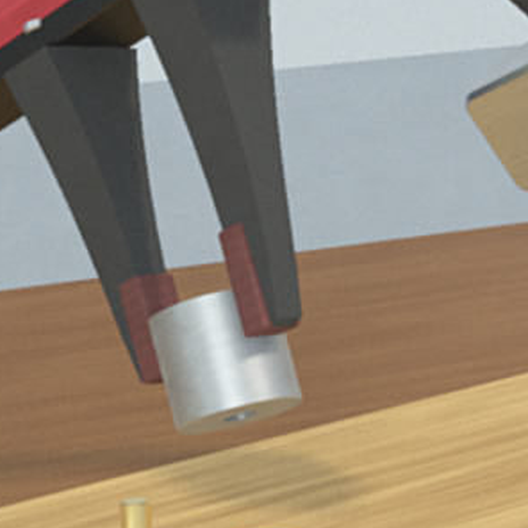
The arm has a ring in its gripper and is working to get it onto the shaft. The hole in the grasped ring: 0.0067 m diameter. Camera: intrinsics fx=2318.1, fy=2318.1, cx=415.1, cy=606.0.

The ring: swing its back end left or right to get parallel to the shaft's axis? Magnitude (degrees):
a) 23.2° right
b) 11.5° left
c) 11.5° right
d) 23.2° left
c
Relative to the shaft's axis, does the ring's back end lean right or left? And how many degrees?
11.5° left
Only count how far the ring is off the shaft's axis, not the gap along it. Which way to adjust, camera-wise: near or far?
Far.
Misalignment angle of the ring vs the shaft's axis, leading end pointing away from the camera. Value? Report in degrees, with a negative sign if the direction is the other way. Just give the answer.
-17.1
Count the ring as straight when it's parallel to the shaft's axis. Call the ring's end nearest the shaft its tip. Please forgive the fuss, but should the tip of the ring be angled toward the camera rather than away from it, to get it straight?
No
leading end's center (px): [240, 416]
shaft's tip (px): [134, 500]
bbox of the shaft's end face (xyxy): [122, 498, 147, 503]
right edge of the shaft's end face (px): [147, 499]
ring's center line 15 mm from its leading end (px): [220, 340]
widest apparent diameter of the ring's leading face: 129 px
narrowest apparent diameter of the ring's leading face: 18 px
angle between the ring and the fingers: 0.0°
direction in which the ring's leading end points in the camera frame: [0.26, 0.97, -0.04]
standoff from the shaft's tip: 16.3 mm
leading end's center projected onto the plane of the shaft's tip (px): [244, 500]
